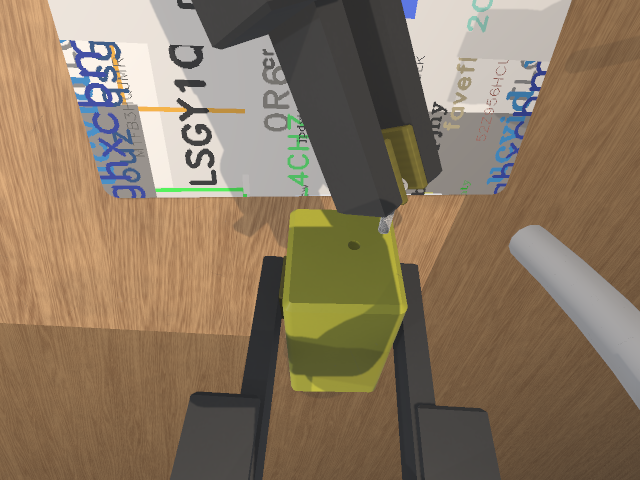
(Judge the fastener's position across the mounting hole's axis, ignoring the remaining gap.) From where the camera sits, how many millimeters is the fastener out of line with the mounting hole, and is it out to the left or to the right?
6.9 mm, to the right
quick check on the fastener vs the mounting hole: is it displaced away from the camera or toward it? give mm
away from the camera, 1.9 mm
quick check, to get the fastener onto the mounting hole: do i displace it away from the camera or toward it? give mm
toward the camera, 1.9 mm
